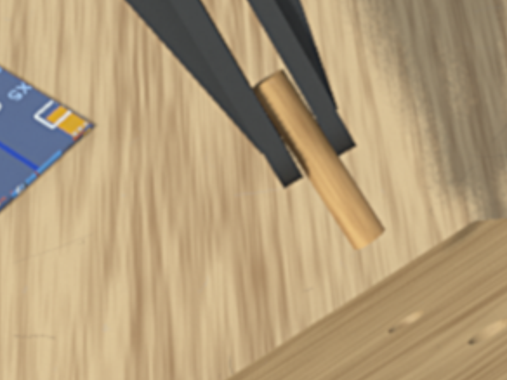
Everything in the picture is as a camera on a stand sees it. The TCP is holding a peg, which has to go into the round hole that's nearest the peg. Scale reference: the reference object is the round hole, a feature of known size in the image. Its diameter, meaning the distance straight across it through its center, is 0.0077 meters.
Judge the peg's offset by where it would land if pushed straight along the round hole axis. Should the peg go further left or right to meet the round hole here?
left
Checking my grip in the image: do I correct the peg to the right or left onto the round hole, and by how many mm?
Left, 1.7 mm
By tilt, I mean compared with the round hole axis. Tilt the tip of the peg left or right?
Left
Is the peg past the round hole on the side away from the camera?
Yes
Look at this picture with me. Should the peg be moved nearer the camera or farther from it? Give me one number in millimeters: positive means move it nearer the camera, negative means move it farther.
+14.9 mm
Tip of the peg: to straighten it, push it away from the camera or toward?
Toward
